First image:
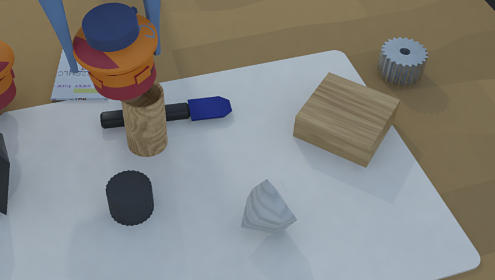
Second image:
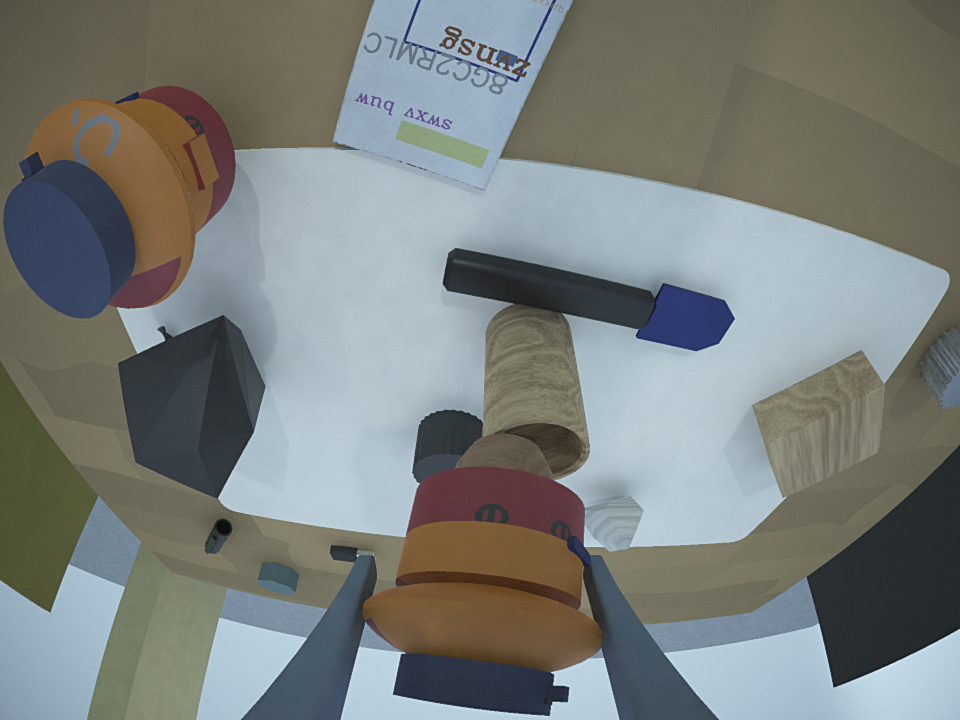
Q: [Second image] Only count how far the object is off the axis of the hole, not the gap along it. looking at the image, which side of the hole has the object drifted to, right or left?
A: left
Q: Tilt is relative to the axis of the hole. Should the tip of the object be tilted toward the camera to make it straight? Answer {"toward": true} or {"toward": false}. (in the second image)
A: {"toward": false}
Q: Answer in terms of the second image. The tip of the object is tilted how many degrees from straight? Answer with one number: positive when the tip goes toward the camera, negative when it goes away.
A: +4°
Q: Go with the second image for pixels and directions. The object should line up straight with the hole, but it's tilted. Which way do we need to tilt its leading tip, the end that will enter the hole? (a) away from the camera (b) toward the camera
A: a
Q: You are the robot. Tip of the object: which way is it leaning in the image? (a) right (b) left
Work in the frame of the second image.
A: a
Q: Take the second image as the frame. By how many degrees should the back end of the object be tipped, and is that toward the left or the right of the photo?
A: 7°, toward the right.
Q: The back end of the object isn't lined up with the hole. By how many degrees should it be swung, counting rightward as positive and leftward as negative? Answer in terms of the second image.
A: +7°
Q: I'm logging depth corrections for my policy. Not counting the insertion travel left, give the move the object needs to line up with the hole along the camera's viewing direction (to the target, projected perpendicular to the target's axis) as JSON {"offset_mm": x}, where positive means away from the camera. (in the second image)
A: {"offset_mm": 3}
